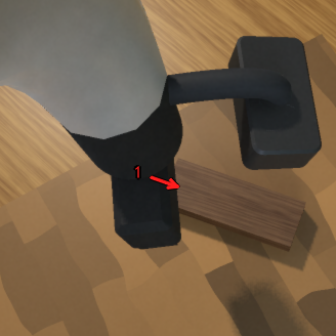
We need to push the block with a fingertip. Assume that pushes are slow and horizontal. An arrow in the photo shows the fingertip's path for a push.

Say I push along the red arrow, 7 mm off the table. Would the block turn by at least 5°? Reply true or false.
false
